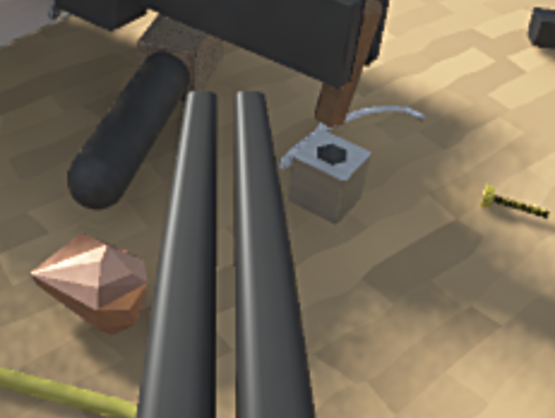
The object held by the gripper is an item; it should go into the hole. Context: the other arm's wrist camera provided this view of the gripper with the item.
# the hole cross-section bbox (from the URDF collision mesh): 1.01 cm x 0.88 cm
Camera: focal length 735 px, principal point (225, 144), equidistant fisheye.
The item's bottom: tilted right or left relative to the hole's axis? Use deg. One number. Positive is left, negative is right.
+7
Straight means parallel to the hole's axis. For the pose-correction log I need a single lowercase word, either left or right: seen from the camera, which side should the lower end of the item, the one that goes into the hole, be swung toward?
right
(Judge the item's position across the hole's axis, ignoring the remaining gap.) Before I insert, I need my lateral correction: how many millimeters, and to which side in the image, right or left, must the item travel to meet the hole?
2.5 mm, right
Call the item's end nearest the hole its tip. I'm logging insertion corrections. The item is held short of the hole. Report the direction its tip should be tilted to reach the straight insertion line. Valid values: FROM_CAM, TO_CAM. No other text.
TO_CAM
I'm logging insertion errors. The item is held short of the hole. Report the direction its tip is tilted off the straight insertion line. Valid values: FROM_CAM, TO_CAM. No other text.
FROM_CAM
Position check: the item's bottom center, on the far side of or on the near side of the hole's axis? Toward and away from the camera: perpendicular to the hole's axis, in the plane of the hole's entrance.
Far side
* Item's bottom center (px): (329, 116)
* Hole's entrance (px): (332, 154)
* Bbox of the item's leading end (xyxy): [314, 105, 343, 127]
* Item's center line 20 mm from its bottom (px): (347, 61)
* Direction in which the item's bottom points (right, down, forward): [-0.14, 0.69, 0.71]
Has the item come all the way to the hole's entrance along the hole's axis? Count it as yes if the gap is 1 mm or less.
No
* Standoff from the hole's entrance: 11.8 mm
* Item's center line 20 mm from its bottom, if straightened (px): (338, 55)
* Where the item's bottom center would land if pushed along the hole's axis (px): (324, 149)
